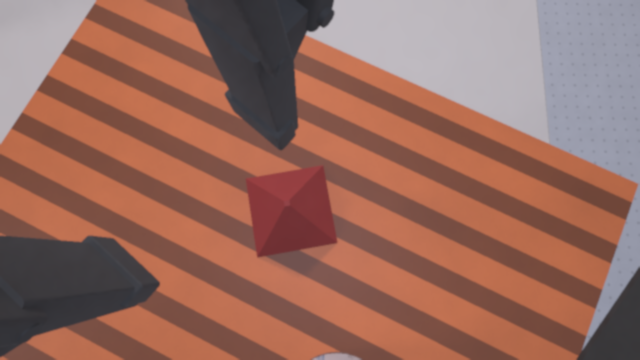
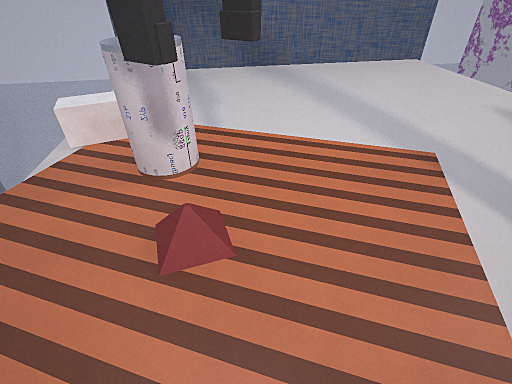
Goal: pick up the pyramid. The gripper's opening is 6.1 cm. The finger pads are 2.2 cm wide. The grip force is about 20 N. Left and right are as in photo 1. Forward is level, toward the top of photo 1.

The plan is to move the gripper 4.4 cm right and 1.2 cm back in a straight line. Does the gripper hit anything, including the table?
No
